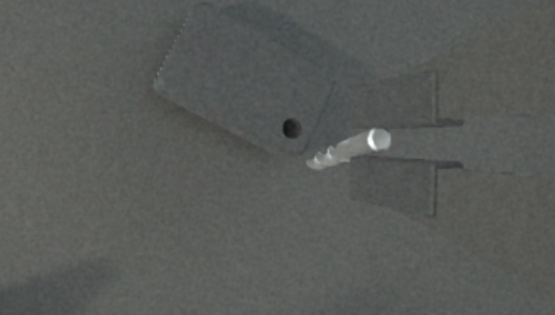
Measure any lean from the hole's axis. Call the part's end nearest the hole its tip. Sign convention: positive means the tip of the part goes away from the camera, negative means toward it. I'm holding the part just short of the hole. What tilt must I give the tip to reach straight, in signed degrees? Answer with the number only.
-6.3
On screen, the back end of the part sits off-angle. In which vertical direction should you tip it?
Down
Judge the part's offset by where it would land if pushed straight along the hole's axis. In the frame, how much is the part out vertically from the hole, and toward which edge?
11.9 mm, toward the bottom edge
